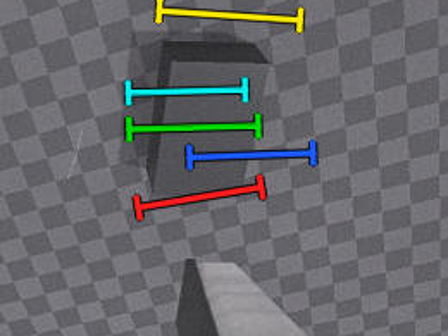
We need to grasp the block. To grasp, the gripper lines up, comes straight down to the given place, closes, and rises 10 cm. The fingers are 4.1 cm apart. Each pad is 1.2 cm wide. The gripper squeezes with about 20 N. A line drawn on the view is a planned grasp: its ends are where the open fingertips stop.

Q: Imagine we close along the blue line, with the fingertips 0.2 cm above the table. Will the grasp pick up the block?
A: No
